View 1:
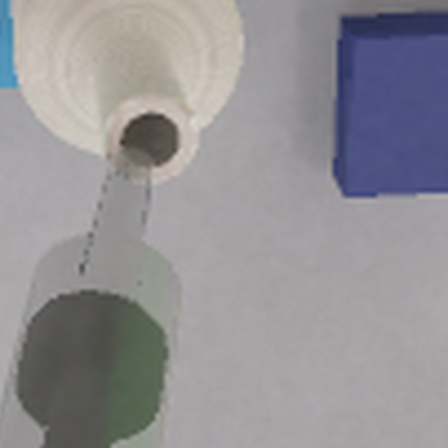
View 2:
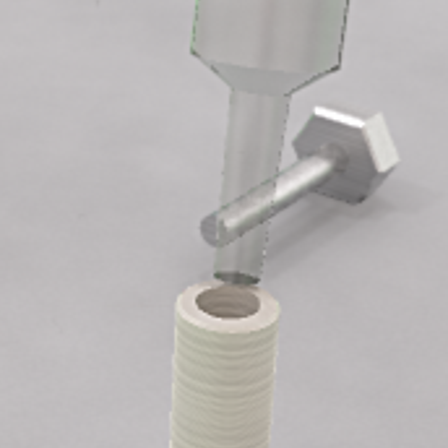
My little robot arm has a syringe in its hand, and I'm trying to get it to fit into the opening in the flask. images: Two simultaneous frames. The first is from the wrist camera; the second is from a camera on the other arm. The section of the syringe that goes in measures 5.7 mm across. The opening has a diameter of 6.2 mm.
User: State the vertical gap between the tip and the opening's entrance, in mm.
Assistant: 1.1
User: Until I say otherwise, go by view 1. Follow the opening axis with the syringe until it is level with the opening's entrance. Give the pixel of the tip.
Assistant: (130, 161)
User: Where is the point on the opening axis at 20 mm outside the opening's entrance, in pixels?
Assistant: (170, 220)
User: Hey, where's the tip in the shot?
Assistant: (131, 165)
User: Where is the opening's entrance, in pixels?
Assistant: (150, 140)
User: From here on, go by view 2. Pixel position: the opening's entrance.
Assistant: (228, 302)
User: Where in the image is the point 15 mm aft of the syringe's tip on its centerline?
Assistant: (256, 126)
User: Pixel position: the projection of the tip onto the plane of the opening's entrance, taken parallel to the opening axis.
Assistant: (236, 287)
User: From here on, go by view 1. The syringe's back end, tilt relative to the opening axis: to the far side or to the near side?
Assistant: Far side
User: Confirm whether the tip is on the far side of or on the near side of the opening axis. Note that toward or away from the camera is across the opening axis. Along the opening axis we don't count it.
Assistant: Far side
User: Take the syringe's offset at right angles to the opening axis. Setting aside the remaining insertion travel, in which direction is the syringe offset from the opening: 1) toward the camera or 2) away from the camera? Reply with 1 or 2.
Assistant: 2
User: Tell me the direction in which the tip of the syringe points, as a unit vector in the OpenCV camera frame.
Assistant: [0.18, -0.61, 0.77]
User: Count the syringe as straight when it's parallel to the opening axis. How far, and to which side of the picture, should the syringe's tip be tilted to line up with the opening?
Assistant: 13° to the left
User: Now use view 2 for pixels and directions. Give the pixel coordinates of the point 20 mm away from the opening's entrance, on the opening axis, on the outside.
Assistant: (239, 112)
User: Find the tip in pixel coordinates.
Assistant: (236, 278)
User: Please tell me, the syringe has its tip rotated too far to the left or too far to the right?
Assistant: Too far to the left.
